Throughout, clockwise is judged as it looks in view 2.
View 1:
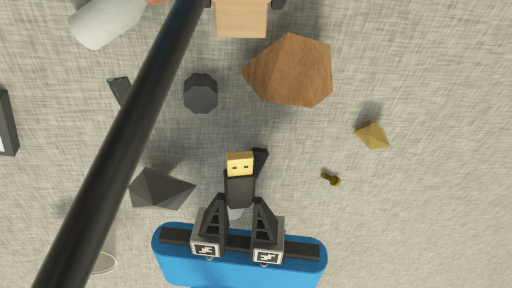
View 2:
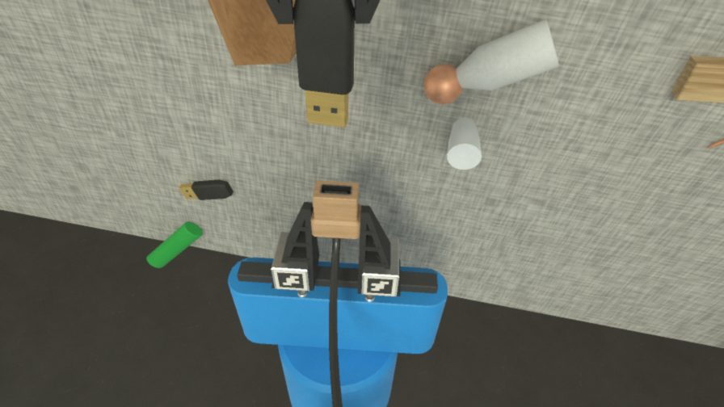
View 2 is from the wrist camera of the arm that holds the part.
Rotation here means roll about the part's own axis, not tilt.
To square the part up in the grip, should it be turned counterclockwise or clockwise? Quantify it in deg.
15 deg counterclockwise
